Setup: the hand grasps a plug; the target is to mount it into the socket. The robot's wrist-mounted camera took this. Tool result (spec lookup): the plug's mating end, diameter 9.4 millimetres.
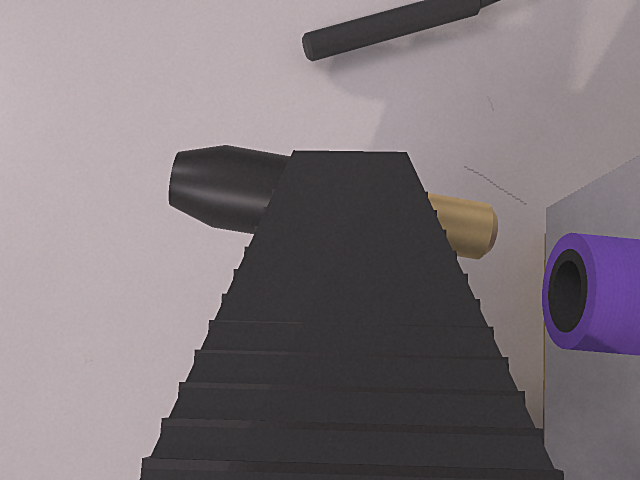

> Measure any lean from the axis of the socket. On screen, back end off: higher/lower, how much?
Higher, 4°
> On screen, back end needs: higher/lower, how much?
Lower, 4°
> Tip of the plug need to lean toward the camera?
Yes
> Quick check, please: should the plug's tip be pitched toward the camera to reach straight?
Yes
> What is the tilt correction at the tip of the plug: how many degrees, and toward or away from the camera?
2° toward the camera
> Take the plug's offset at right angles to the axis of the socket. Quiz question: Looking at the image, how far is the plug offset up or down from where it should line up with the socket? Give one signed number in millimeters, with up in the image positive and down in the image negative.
+8 mm
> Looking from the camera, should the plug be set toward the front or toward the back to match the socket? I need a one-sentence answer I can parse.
It should be set toward the front.
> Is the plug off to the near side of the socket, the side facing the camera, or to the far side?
far
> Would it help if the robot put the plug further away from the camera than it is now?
No
